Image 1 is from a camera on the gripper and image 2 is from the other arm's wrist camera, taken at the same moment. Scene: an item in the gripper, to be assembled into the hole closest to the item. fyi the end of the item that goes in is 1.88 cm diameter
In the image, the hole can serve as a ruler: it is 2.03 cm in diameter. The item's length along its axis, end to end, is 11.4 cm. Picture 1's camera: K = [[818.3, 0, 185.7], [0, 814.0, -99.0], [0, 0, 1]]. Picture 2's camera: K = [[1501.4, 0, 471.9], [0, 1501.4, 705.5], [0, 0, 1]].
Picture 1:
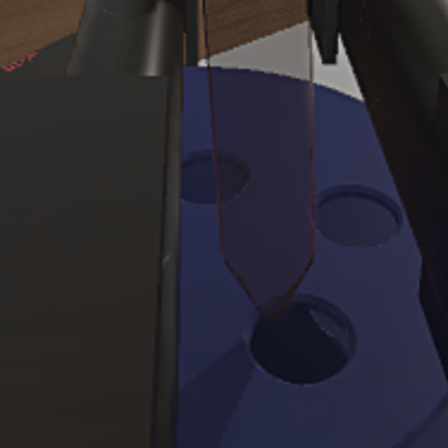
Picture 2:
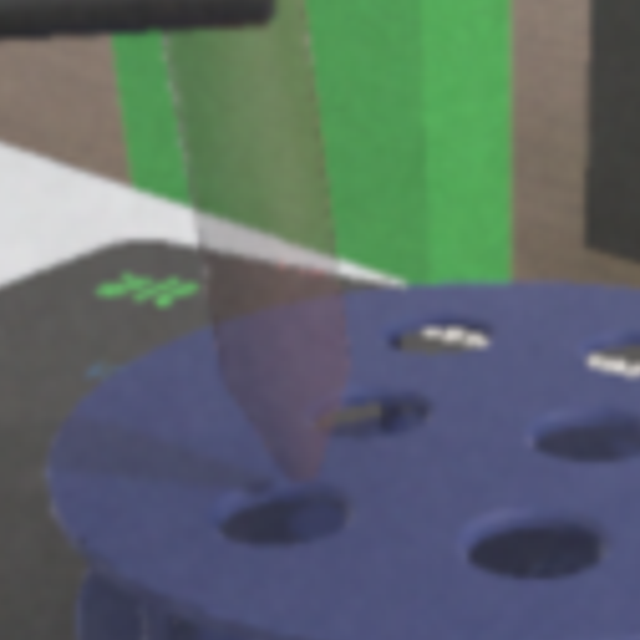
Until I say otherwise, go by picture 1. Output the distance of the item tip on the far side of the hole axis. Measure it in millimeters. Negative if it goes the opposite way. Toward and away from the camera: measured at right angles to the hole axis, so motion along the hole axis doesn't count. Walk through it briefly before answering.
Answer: Picture 1: tip at [271, 310], hole at [299, 336]
Picture 2: tip at [302, 475], hole at [281, 511]
Let g be the gap along the axis, d the offset away from picture 1's camera, and s the offset to the right in picture 1
s ≈ -5.6 mm
In picture 1 it looks 4.5 mm out along the axis: 0.69 g + 0.72 d + 0.02 s = 4.5
In picture 2 it looks 3.6 mm across the axis (right is positive): 1.0 d - 0.05 s = 3.6
Solving: g = 3.2 mm, d = 3.3 mm
So: 3.3
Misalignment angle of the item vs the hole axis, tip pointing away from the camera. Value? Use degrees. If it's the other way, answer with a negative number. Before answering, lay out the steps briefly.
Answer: If it were straight, the item would be seen about 45° from end-on
It's seen about 42° from end-on
Its rear end leans 45 - 42 = 3° closer to the camera, so its tip points farther from the camera
So: 3
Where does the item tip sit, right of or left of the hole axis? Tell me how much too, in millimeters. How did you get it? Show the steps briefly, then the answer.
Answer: Tip at [271, 310], hole at [299, 336]
Gap along the axis ≈ 3.1 mm
Pushed straight in, it lands at [271, 322]
Its miss has a component of 27.5 px left
Scale that way ≈ 4.95 px/mm
Offset = 27.5 / 4.95 = 5.6 mm
So: left, 5.6 mm
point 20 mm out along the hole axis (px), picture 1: [297, 255]
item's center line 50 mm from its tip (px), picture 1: [261, 106]
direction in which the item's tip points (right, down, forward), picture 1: [0.07, 0.93, 0.36]
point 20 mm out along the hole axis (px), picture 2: [269, 385]
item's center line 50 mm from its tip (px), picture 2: [251, 137]
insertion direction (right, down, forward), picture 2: [0.02, 0.83, 0.56]
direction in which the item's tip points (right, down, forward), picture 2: [0.07, 0.83, 0.56]
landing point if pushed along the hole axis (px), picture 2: [303, 493]
